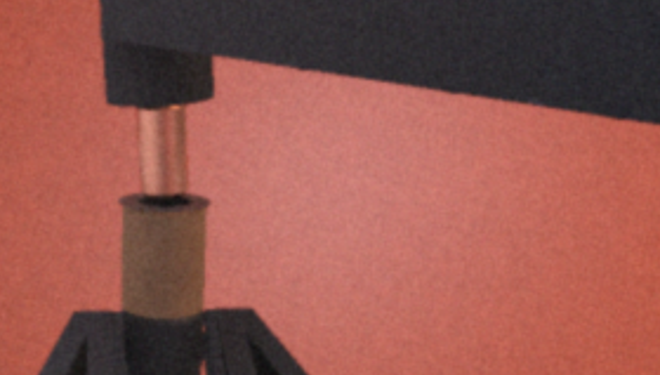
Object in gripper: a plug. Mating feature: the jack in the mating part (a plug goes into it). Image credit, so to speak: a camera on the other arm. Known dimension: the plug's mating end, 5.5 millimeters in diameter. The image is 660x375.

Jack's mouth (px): (164, 201)
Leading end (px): (165, 196)
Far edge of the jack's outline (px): (164, 196)
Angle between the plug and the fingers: 95 deg
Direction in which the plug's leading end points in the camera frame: [0.07, 0.97, 0.25]
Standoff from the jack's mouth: 0.3 mm
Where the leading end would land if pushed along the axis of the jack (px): (165, 198)
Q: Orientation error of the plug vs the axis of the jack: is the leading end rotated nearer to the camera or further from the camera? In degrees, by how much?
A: 2 deg further
